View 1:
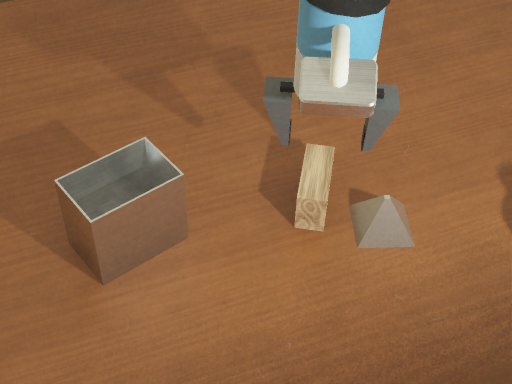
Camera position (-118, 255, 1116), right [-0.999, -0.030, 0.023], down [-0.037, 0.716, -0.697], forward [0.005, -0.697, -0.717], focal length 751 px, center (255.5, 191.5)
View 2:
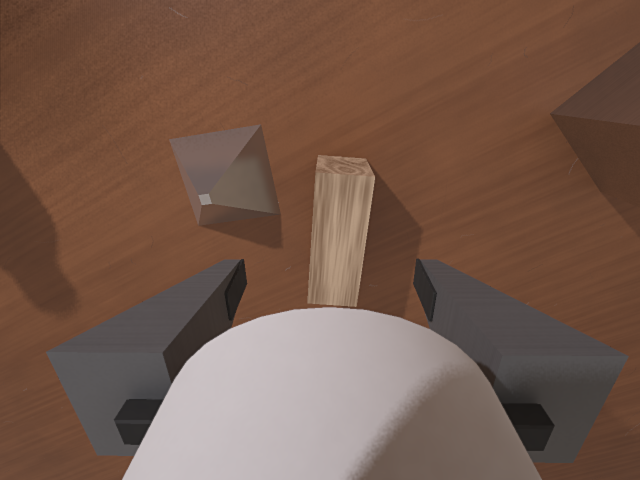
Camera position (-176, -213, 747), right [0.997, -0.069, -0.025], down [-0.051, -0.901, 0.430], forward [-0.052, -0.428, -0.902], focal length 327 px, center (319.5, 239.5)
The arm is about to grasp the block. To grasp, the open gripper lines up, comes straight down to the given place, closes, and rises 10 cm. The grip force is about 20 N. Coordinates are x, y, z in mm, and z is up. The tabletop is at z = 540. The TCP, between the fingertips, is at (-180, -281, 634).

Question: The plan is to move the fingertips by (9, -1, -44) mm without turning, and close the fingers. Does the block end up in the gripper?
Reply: No

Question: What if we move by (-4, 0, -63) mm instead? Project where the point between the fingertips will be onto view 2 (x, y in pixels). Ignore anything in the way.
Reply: (321, 215)

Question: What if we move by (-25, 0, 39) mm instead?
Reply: (247, 342)

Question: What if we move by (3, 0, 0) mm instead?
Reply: (336, 271)

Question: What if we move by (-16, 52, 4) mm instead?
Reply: (270, 143)

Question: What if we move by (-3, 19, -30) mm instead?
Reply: (320, 202)

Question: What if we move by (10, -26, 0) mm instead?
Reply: (354, 322)

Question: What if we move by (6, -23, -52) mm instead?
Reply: (341, 258)

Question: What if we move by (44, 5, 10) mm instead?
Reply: (450, 268)
